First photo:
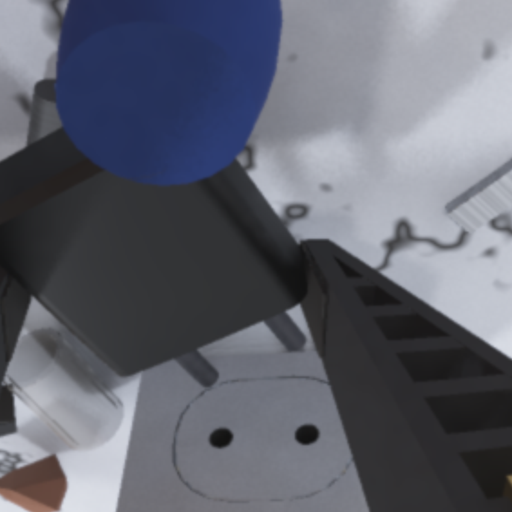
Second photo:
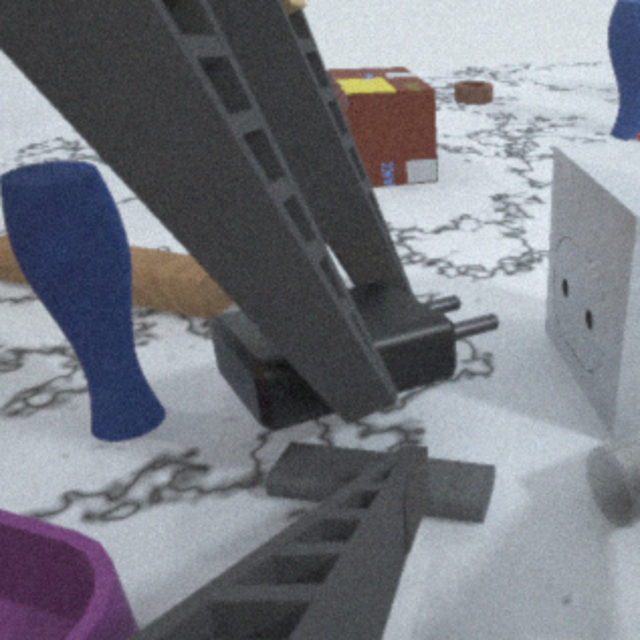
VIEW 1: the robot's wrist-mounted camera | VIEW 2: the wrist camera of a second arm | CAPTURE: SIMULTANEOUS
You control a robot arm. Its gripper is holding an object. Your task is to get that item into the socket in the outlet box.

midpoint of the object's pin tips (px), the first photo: (253, 362)
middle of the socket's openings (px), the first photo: (263, 436)
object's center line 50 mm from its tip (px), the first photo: (104, 196)
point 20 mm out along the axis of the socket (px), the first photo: (249, 385)
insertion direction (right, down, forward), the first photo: [0.23, 0.80, 0.56]
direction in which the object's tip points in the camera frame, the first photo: [0.53, 0.70, 0.49]
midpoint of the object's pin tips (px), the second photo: (476, 311)
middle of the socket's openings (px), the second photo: (576, 303)
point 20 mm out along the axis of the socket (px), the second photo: (506, 311)
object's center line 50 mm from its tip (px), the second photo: (286, 358)
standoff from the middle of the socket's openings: 27.6 mm
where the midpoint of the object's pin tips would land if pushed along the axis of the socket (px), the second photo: (574, 299)
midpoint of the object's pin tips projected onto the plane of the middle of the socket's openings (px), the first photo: (272, 436)
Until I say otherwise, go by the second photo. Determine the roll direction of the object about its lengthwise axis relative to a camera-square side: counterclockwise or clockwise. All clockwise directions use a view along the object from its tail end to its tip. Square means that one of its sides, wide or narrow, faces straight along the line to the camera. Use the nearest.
clockwise
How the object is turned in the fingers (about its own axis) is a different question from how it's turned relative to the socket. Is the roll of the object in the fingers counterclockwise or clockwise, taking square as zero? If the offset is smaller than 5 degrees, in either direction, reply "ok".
ok
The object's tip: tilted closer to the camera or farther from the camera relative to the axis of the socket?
farther
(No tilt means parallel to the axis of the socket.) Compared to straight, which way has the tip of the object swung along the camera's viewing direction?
Away from the camera
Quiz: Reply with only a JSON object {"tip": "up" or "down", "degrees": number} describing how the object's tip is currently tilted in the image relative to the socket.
{"tip": "up", "degrees": 6.7}
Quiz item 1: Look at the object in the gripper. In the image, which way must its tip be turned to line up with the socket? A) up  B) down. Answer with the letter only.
B
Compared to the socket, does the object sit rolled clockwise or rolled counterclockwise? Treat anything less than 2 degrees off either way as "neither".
counterclockwise
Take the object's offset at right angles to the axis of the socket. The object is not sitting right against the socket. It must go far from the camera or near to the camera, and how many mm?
Near to the camera, by 1.7 mm.
